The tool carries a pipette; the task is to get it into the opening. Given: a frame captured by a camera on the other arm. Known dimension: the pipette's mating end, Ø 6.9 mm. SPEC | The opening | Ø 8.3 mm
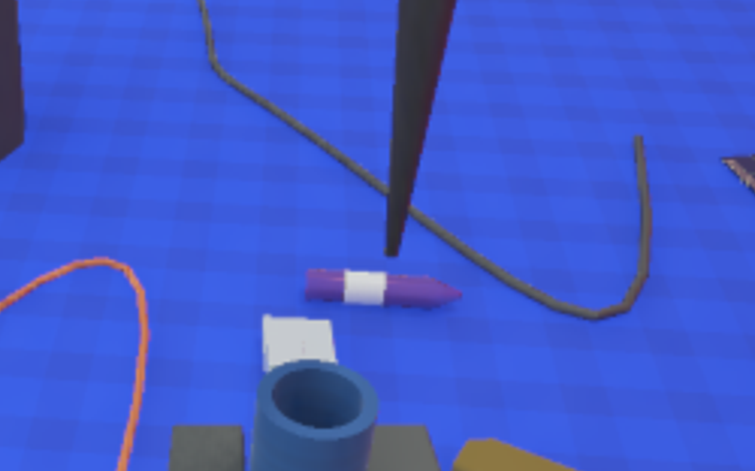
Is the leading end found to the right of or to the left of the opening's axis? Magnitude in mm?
right, 4.5 mm

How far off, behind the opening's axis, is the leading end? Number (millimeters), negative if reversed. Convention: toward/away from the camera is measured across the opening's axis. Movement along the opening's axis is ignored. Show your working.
Leading end at (391, 254), opening at (317, 397)
Gap along the axis ≈ 8.5 mm
Pushed straight in, it lands at (378, 326)
Its miss has a component of 80.5 px away from the viewer
Scale that way ≈ 6.56 px/mm
Offset = 80.5 / 6.56 = 12.3 mm
Answer: 12.3

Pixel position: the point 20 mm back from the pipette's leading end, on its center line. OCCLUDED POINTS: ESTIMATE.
(419, 58)

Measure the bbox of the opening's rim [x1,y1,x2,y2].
[271, 368, 363, 428]

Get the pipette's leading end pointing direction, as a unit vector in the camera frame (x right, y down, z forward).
[0.01, 0.78, 0.62]
